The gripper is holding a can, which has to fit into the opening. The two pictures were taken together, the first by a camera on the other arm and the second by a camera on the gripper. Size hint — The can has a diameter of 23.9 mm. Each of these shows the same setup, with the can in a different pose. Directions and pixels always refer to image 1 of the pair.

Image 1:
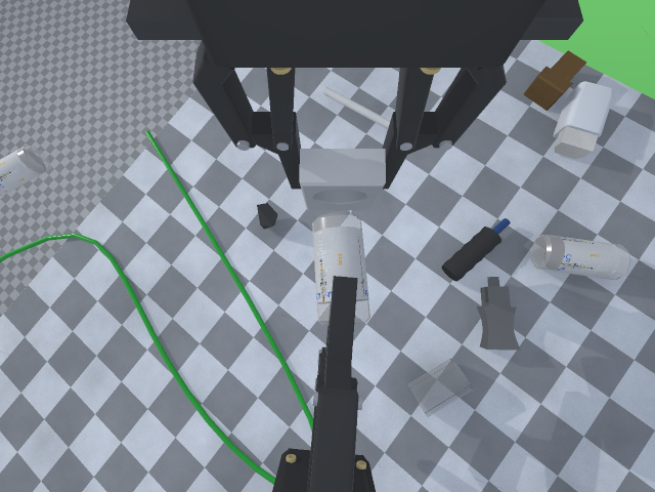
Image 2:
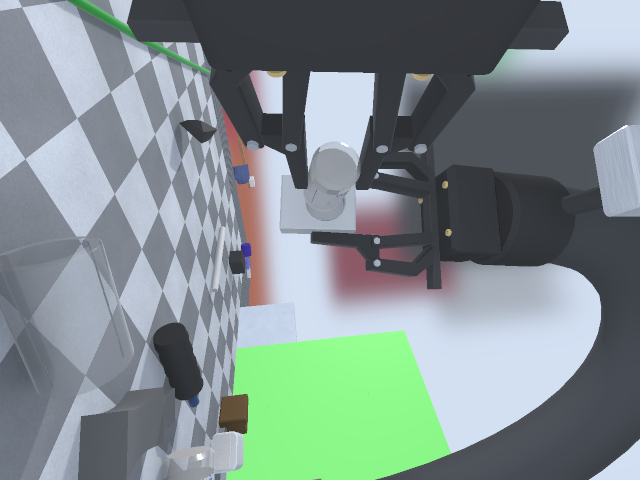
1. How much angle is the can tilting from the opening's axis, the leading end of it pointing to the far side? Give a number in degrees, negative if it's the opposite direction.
6
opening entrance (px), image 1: (340, 197)

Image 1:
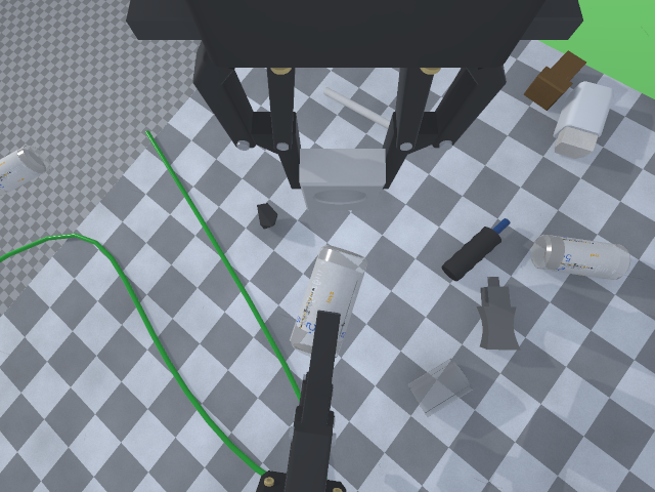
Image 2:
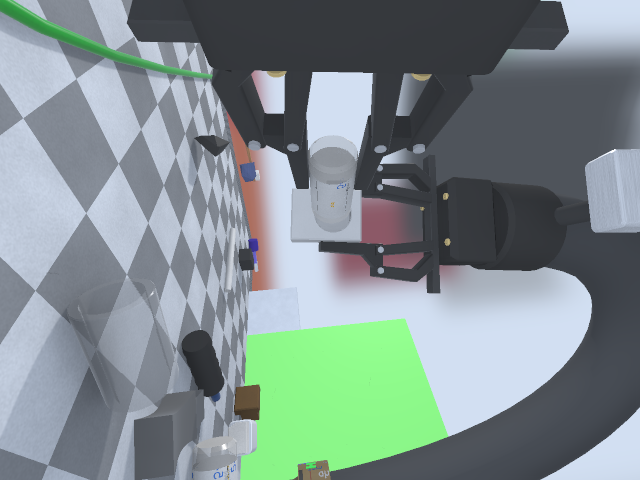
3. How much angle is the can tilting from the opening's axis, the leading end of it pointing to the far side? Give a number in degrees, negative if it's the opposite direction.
-1
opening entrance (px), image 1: (340, 197)

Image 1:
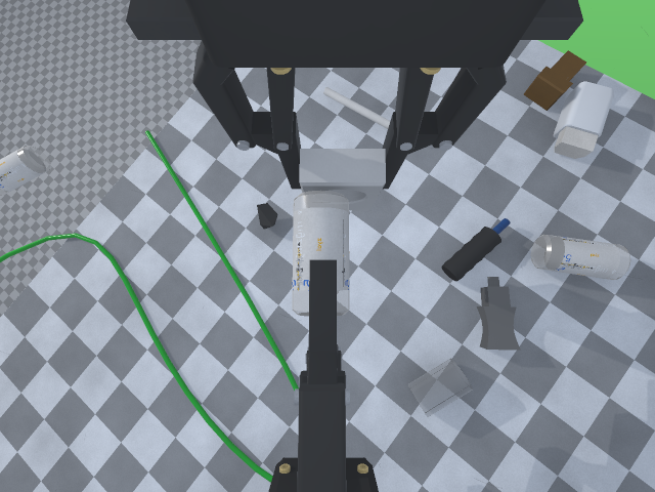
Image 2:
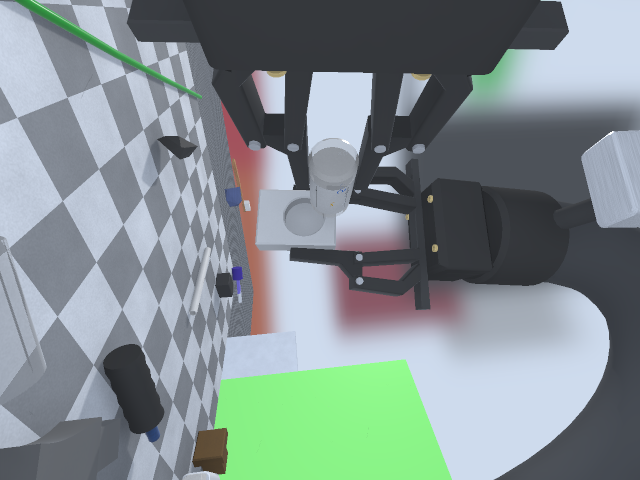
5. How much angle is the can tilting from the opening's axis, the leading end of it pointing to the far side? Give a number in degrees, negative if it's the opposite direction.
0
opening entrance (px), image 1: (340, 197)

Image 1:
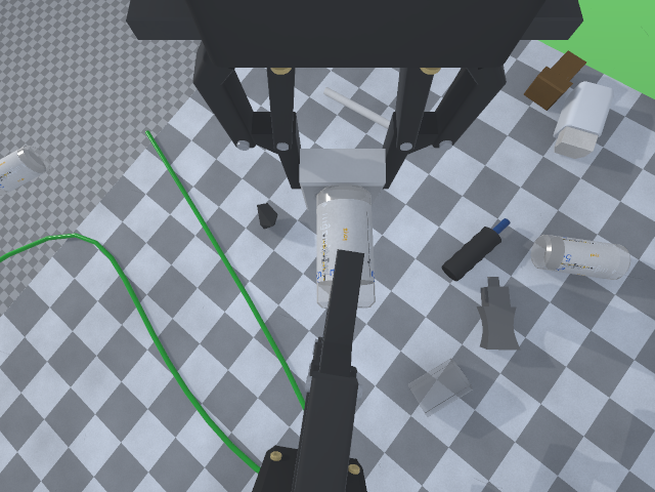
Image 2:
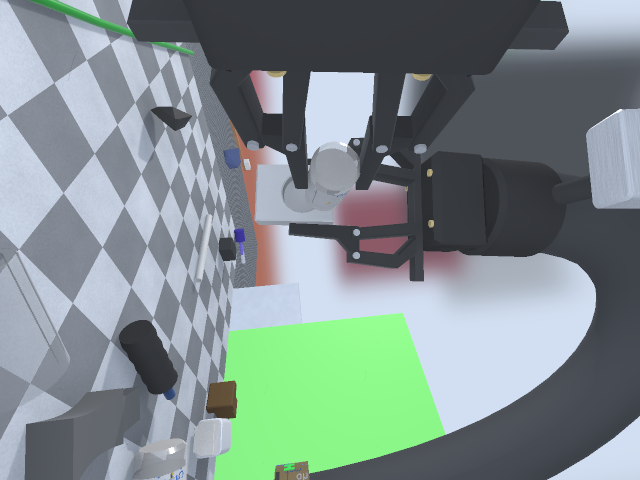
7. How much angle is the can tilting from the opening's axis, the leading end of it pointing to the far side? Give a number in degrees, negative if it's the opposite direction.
7
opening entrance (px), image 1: (340, 197)
